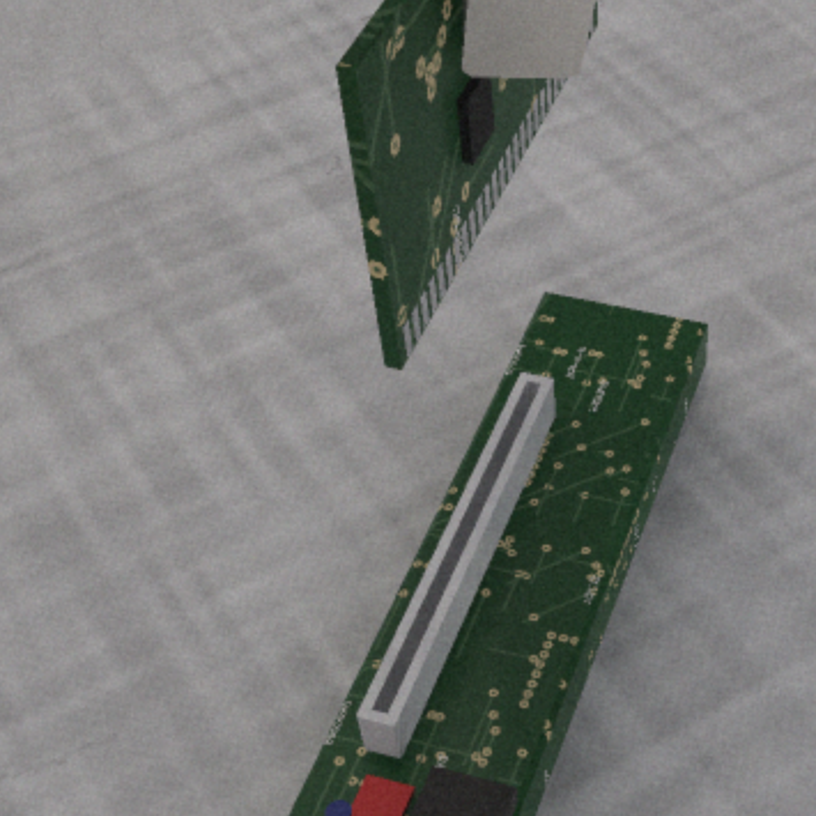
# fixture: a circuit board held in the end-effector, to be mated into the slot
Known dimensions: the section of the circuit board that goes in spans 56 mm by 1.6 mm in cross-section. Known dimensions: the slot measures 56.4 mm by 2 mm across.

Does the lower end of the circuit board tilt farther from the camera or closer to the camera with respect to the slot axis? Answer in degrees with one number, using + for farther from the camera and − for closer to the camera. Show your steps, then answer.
Lower end at (502, 179)
10 mm back along its center line: (496, 93)
If it were straight, that would be at (495, 93)
The difference has a component of 0.0 px farther from the camera
At about 6.3 px/mm, that's 0.0 / 6.3 = 0.0 mm
Its tail end leans asin(0.0 / 10) = 0° that way
=> 0

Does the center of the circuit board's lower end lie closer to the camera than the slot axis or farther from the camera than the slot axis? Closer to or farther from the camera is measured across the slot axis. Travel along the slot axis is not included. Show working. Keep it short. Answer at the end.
Lower end at (502, 179), slot at (463, 532)
Gap along the axis ≈ 57.7 mm
Pushed straight in, it lands at (532, 550)
Its miss has a component of 24.4 px closer to the camera
Scale that way ≈ 6.07 px/mm
Offset = 24.4 / 6.07 = 4.0 mm
=> closer

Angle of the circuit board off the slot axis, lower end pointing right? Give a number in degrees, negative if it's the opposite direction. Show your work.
Lower end at (502, 179)
10 mm back along its center line: (496, 93)
If it were straight, that would be at (495, 93)
The difference has a component of 0.3 px right
At about 10.67 px/mm, that's 0.3 / 10.67 = 0.0 mm
Its tail end leans asin(0.0 / 10) = 0° that way
=> 0
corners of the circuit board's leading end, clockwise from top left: (581, 28), (595, 31), (405, 365), (388, 362)
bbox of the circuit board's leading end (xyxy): [388, 28, 595, 365]
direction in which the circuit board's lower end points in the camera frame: [0.01, 0.65, 0.76]
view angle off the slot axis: 40 degrees
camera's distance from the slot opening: 20.6 cm
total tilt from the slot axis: 0 degrees
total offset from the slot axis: 9.4 mm
